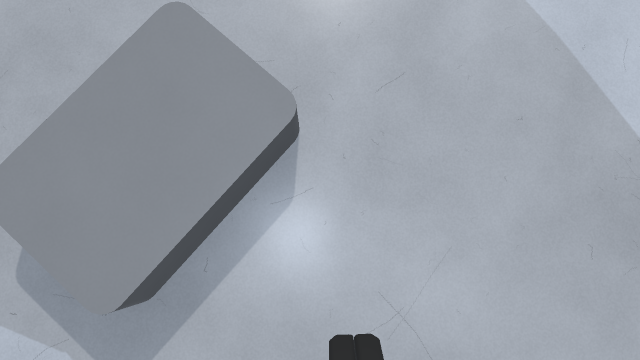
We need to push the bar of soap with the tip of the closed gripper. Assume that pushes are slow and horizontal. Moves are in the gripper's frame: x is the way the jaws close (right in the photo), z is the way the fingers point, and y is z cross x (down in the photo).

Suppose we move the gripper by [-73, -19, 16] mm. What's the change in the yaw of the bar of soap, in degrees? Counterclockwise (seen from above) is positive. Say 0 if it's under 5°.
-23

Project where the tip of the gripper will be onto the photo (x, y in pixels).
[100, 256]

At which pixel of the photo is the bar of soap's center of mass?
[156, 157]

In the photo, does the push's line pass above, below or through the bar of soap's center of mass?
Below it
